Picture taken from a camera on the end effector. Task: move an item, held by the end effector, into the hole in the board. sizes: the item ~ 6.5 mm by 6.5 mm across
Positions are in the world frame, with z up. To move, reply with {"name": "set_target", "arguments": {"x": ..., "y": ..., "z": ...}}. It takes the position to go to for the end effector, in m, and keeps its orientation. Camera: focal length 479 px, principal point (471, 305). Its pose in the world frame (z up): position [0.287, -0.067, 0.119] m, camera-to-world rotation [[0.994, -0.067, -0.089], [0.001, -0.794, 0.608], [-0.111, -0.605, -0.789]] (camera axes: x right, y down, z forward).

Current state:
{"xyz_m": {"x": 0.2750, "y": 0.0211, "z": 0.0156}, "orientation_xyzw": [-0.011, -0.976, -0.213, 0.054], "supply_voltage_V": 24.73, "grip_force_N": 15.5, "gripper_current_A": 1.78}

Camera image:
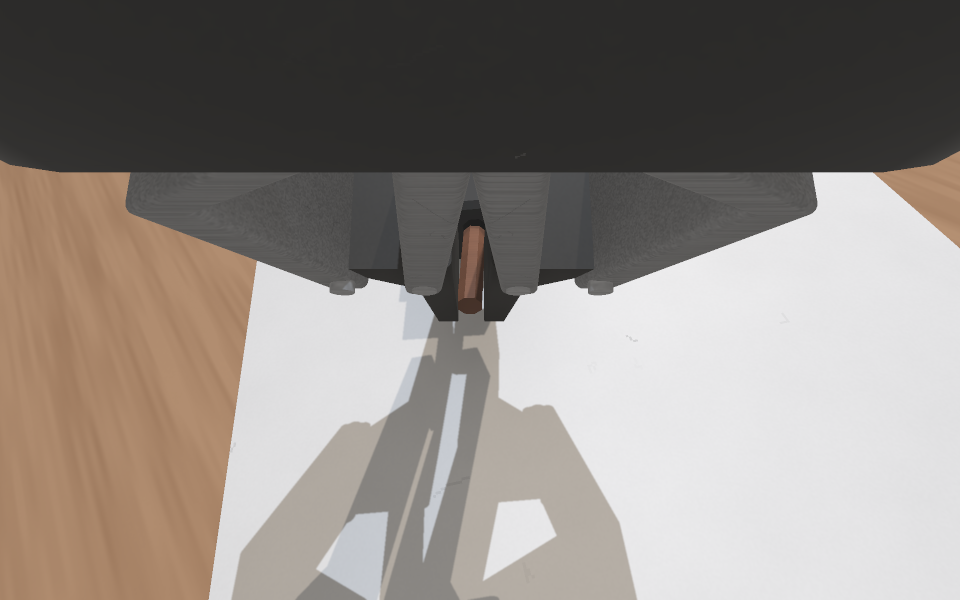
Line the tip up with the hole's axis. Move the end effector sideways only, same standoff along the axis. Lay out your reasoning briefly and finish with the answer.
Now at {"x": 0.2750, "y": 0.0211, "z": 0.0156}
Move by {"x": 0.0000, "y": 0.0000, "z": -0.0009}
x: 0.2750 + 0.0000 = 0.2750
y: 0.0211 + 0.0000 = 0.0211
z: 0.0156 - 0.0009 = 0.0147
=> {"name": "set_target", "arguments": {"x": 0.2750, "y": 0.0211, "z": 0.0147}}

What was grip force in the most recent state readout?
15.5 N
